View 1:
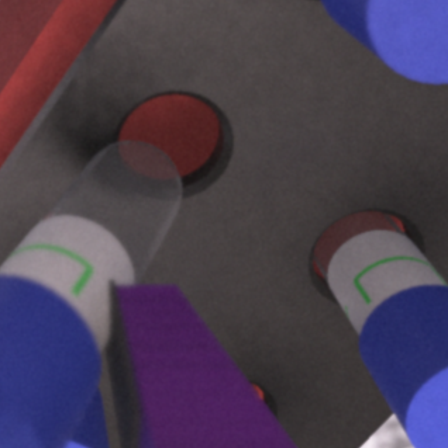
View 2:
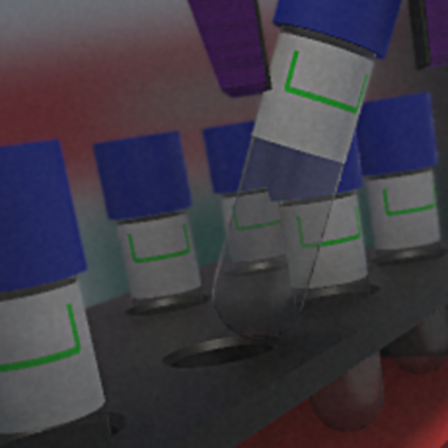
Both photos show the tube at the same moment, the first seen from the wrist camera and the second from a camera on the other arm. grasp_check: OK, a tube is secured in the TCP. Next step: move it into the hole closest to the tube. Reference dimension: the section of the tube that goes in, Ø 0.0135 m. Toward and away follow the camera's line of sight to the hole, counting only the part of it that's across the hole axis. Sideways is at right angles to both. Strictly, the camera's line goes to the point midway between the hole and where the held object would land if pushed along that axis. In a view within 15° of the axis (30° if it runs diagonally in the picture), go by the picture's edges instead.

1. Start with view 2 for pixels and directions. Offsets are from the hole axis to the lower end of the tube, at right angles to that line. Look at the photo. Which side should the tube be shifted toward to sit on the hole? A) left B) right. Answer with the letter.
A
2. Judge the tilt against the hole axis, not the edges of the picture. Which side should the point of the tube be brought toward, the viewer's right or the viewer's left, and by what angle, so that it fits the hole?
The viewer's right, 25°
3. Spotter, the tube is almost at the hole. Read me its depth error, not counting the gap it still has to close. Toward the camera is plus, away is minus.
-3 mm
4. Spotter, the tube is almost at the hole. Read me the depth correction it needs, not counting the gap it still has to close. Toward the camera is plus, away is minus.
+3 mm
